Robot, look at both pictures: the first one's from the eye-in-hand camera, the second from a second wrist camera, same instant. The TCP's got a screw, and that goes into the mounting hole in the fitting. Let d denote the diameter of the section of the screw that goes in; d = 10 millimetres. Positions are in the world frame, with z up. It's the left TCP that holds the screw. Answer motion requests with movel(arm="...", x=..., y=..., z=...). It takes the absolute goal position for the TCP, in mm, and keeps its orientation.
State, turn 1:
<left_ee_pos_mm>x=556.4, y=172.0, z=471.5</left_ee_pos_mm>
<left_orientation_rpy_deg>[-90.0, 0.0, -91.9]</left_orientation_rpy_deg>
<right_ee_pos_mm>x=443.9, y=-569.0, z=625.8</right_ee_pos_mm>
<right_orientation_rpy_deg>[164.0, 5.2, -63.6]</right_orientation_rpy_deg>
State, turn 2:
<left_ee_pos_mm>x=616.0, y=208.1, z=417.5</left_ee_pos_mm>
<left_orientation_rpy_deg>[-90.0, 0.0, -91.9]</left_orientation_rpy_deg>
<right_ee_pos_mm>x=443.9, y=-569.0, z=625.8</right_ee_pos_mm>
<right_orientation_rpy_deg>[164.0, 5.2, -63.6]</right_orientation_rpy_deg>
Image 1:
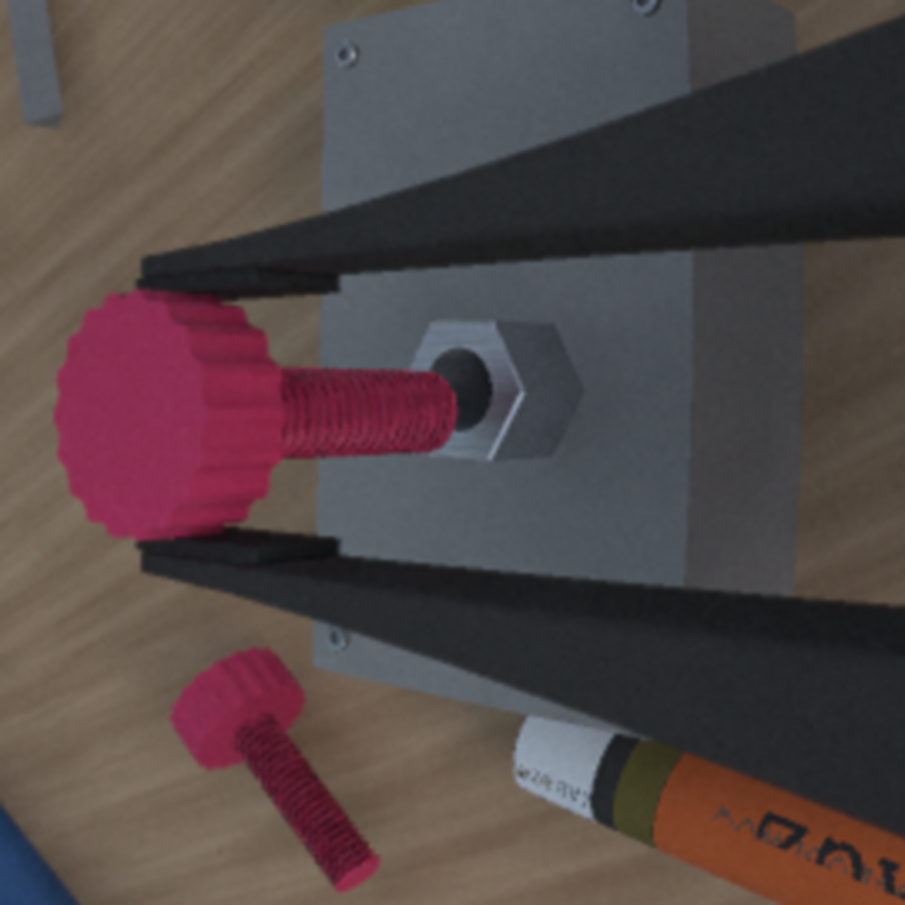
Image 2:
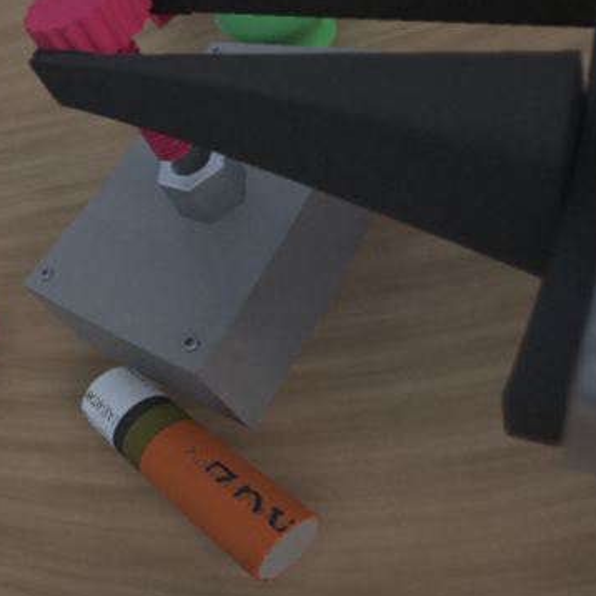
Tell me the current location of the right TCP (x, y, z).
x=443.9, y=-569.0, z=625.8
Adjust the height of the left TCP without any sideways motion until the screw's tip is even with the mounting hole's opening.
movel(arm="left", x=616.0, y=208.1, z=409.7)
